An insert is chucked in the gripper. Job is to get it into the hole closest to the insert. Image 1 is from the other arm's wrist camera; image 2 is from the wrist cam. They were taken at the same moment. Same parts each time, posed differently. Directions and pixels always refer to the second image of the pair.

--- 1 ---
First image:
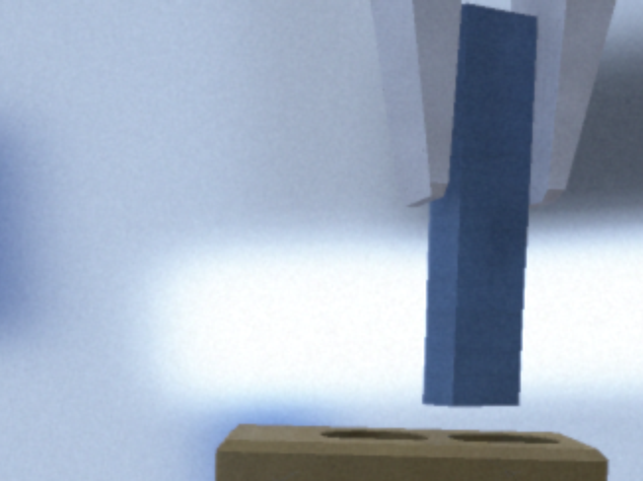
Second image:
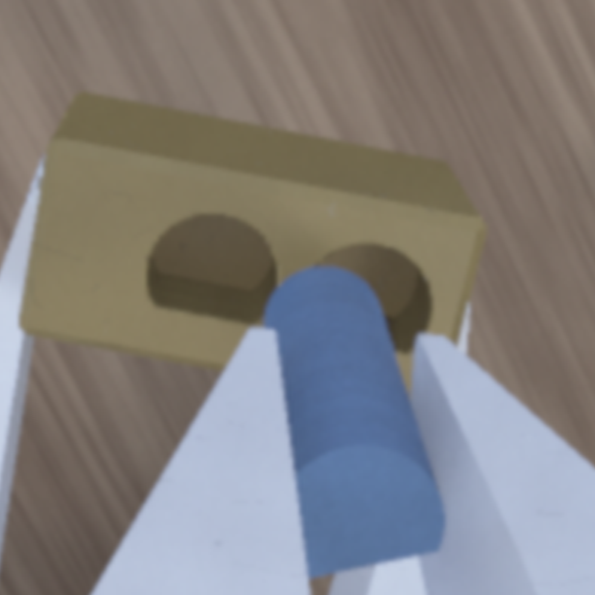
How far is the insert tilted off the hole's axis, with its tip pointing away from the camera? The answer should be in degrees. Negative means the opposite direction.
1
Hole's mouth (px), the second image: (366, 307)
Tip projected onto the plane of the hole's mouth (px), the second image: (320, 309)

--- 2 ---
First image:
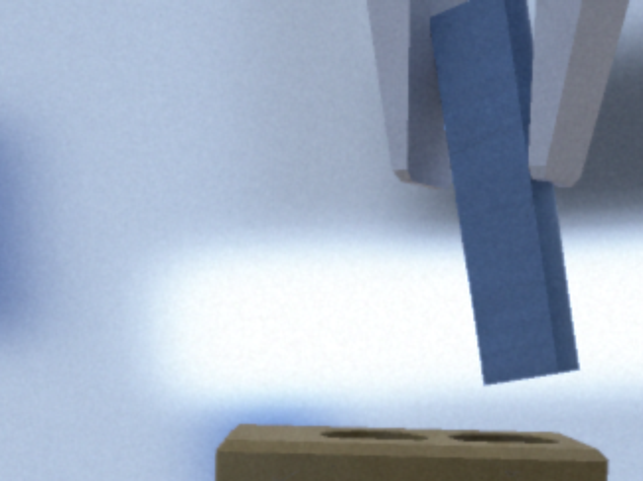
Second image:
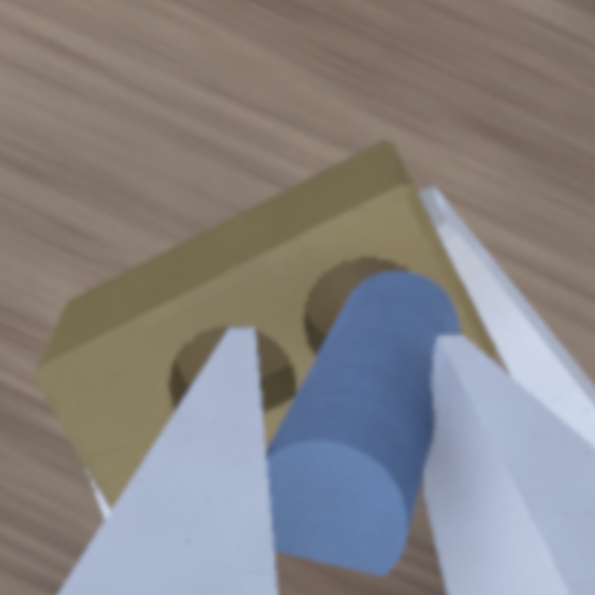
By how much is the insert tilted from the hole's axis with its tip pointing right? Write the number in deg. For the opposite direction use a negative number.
11
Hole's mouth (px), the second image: (368, 320)
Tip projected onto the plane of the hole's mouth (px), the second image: (393, 305)
